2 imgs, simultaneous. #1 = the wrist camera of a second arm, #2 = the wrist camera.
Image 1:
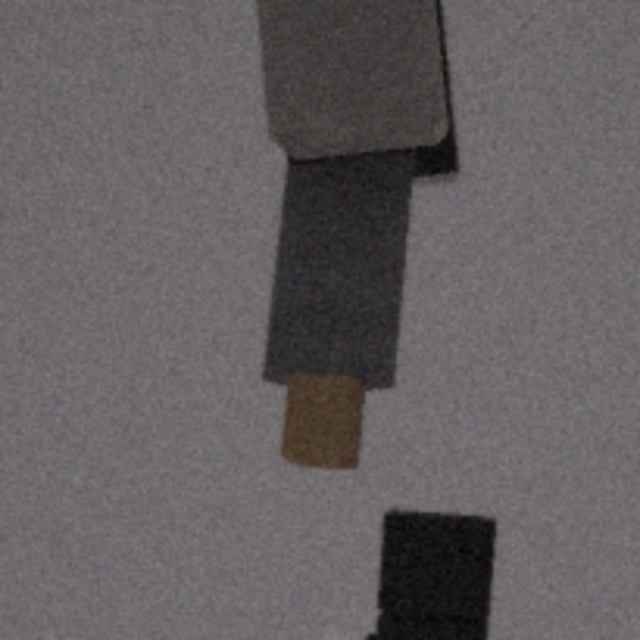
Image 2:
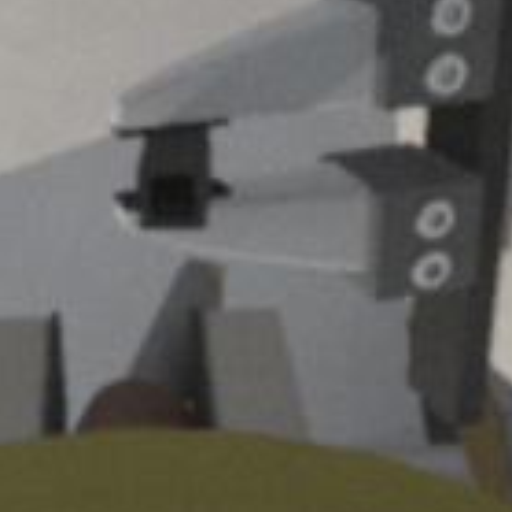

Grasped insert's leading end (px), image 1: (319, 463)
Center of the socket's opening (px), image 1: (441, 515)
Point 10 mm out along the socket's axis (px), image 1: (449, 396)
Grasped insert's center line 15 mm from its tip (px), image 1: (337, 285)
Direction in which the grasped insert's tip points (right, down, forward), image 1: [-0.09, 0.99, -0.08]
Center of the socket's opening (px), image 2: (172, 197)
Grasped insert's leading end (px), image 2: (204, 278)
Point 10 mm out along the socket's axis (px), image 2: (167, 225)
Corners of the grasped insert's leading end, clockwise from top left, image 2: (186, 255), (227, 263), (221, 301), (181, 293)
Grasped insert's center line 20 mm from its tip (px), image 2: (175, 347)
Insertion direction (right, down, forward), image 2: [0.11, -0.44, 0.89]
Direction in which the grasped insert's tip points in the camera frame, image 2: [0.24, -0.43, 0.87]
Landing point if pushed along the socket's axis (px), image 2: (205, 267)
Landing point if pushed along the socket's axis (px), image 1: (316, 508)

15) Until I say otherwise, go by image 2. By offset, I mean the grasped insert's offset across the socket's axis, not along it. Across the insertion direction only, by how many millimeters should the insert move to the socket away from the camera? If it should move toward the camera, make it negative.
-9.3 mm

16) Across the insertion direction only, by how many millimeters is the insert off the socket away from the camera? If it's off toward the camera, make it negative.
+9.3 mm

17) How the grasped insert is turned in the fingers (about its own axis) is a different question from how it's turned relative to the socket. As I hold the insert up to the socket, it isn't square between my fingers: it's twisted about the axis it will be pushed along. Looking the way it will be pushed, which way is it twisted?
Clockwise

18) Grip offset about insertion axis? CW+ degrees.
+8°

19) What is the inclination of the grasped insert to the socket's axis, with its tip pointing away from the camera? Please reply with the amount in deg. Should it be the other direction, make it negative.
-1

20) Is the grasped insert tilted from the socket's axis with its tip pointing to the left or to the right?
Right

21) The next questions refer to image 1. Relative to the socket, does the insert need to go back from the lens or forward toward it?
Back from the lens, 3.3 mm.

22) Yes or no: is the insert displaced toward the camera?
Yes
